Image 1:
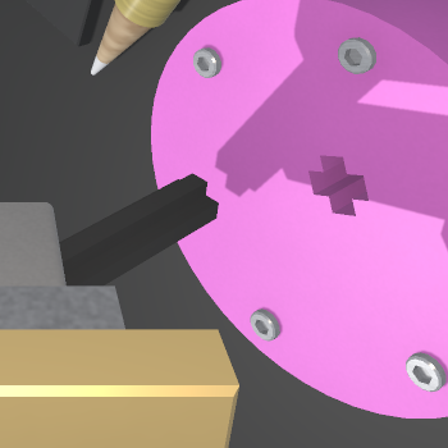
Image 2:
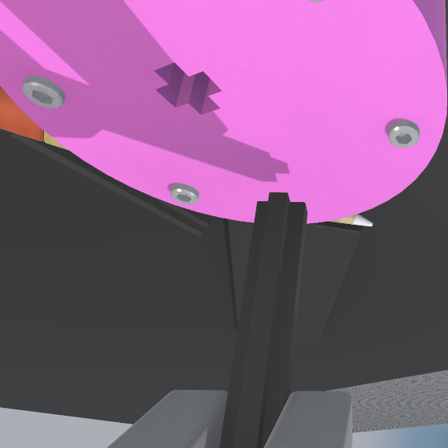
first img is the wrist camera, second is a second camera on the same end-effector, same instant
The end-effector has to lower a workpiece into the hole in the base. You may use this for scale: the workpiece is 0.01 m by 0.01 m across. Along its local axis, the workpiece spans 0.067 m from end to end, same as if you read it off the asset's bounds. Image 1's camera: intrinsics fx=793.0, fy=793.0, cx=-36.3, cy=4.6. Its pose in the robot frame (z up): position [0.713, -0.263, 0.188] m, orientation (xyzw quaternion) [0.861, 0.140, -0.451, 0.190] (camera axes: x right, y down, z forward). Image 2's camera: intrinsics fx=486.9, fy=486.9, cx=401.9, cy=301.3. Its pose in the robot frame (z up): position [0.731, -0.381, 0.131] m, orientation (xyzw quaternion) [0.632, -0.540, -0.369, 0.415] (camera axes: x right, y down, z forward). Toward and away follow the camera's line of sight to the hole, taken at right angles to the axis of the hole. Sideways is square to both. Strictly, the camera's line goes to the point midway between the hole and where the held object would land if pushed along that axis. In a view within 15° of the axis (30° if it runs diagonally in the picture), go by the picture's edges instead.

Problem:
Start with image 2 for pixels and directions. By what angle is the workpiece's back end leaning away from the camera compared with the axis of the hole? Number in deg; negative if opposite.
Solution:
-2.7
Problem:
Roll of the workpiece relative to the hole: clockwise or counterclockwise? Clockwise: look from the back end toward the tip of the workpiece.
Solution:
clockwise
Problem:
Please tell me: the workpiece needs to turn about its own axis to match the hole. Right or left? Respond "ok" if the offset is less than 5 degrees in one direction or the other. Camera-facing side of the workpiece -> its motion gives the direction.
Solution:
left
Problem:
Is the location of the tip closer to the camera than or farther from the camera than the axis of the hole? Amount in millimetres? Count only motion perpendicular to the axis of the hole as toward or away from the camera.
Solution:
farther, 16.7 mm
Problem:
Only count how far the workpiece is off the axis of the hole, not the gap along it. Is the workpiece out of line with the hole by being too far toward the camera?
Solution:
No
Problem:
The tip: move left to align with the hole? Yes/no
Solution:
yes
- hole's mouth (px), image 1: (337, 185)
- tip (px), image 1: (197, 198)
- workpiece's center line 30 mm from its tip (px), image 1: (91, 258)
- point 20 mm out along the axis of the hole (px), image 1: (267, 223)
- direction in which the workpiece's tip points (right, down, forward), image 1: [0.80, -0.23, 0.55]
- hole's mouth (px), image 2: (188, 90)
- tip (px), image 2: (282, 206)
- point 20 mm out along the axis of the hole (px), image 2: (165, 184)
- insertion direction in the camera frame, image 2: [0.02, -0.92, 0.38]
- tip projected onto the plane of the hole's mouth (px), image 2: (287, 174)
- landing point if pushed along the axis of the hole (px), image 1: (224, 184)
